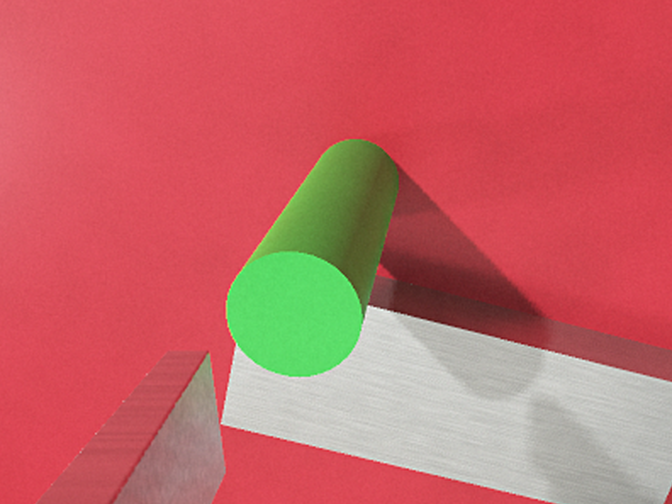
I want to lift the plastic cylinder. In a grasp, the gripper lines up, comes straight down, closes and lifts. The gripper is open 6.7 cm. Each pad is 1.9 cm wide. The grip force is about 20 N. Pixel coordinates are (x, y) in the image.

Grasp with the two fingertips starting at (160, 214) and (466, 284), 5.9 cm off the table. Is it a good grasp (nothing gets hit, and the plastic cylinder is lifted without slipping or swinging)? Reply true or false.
true
